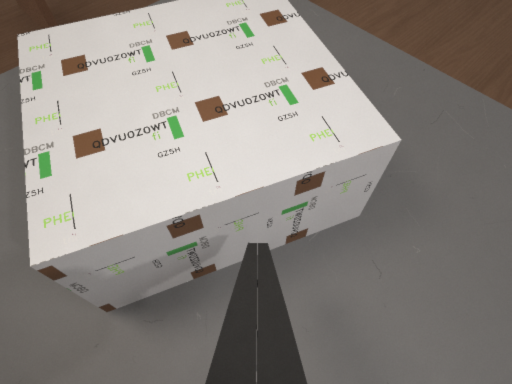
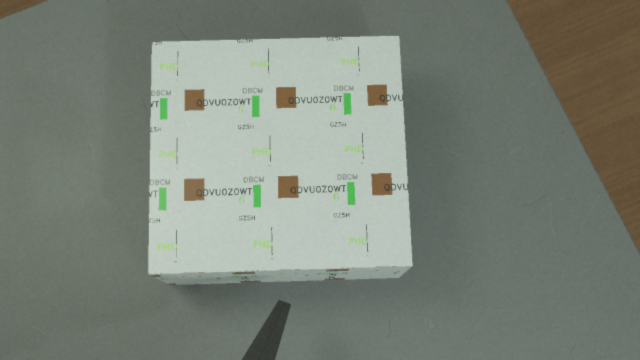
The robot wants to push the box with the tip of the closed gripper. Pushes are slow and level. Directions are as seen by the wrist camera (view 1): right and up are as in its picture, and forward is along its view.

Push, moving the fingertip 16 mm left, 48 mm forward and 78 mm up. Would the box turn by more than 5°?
Yes

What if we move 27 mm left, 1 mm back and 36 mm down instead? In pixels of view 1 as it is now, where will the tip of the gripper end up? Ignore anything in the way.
(206, 325)

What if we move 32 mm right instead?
(318, 255)

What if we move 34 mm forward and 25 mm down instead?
(257, 284)

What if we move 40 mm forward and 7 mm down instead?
(257, 254)

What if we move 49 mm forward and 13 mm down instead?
(257, 261)

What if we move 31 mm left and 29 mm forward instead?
(207, 246)

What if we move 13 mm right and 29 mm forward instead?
(279, 246)

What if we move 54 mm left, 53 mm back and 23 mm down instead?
(110, 343)
